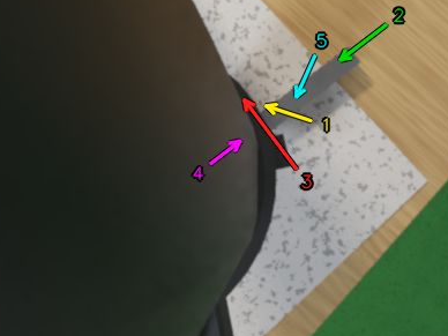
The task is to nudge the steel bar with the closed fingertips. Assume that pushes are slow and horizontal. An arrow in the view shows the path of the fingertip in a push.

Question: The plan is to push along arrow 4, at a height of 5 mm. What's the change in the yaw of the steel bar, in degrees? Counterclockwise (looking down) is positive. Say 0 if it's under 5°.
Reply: 0
